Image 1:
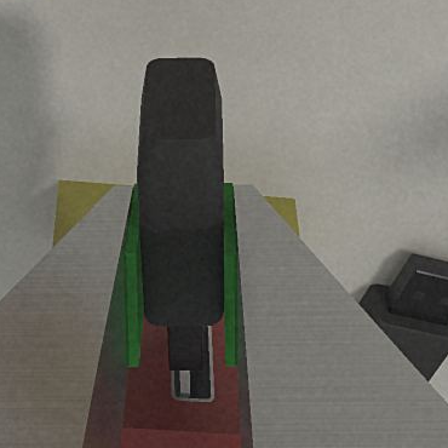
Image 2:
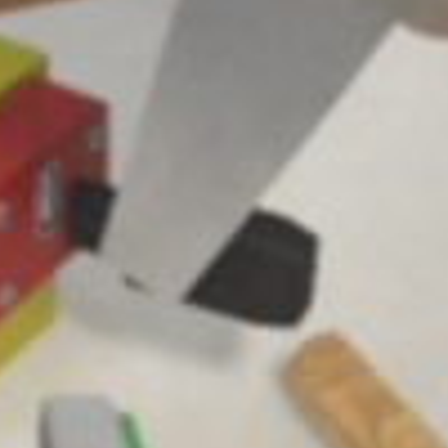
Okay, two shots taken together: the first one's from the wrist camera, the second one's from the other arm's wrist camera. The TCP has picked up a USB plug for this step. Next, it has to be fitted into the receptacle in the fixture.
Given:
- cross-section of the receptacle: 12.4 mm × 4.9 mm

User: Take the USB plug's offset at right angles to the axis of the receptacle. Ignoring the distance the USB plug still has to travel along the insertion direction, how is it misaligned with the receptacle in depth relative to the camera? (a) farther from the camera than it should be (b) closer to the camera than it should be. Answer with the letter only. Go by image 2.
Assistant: a
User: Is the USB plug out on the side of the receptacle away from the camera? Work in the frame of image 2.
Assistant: Yes
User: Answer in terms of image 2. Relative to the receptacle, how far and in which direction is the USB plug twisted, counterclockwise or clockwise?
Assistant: It's twisted 2° clockwise.
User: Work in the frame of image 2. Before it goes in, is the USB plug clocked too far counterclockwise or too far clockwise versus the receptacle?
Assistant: clockwise
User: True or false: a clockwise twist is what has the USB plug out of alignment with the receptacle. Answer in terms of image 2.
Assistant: True
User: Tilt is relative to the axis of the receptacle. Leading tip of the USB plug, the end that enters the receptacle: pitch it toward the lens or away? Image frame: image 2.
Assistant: Away
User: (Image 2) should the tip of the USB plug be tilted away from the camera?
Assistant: yes
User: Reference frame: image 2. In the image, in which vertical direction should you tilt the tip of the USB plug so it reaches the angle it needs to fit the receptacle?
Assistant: Up
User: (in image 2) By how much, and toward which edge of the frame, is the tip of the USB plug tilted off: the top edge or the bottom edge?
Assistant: 6° toward the bottom edge
